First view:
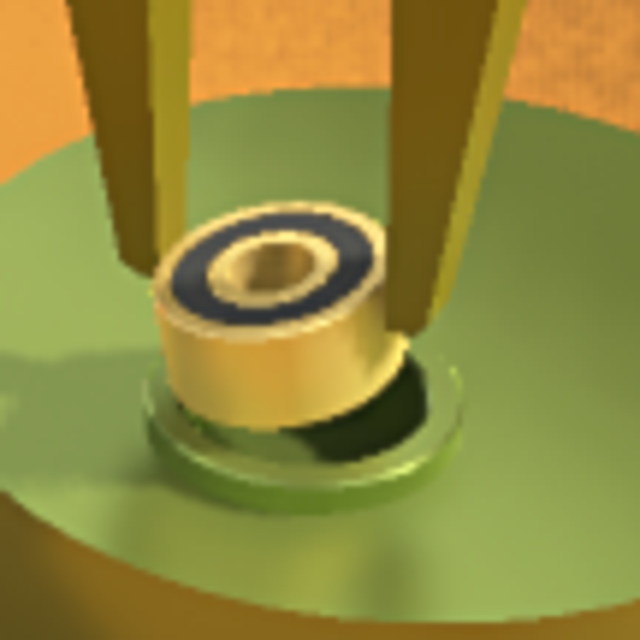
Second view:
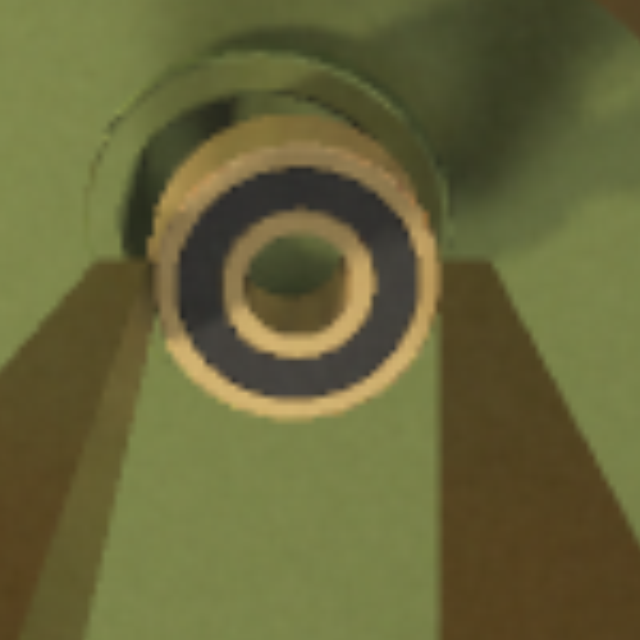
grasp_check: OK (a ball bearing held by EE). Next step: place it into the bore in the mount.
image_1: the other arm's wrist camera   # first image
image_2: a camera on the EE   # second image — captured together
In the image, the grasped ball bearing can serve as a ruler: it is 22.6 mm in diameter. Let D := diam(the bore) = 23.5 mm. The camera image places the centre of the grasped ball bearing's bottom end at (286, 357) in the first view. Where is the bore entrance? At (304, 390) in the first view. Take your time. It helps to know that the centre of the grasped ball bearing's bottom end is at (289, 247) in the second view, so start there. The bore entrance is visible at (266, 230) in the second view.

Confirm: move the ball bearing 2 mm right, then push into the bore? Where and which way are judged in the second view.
No. That move goes the wrong way. Tilt the ball bearing's rear end 8° left and 7° away from the camera, pivoting on its leading end. Move the ball bearing 2 mm left. Then push it straight in.
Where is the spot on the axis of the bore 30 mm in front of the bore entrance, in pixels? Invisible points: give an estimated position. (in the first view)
(323, 104)
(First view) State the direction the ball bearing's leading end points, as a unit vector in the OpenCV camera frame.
[0.18, 0.71, 0.69]
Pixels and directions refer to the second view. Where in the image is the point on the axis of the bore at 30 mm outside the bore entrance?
(222, 384)
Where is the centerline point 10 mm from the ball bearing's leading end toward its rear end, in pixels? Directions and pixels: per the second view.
(298, 285)
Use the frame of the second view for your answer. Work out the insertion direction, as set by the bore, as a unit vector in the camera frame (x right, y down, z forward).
[0.04, -0.40, 0.92]
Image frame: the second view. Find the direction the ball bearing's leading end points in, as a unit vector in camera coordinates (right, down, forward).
[-0.13, -0.32, 0.94]
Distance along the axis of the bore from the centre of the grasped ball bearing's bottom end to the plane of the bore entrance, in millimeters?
3 mm
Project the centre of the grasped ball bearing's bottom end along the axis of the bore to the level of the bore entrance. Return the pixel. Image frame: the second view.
(293, 235)
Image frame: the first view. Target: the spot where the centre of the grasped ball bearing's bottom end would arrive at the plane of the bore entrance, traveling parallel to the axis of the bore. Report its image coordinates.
(284, 383)
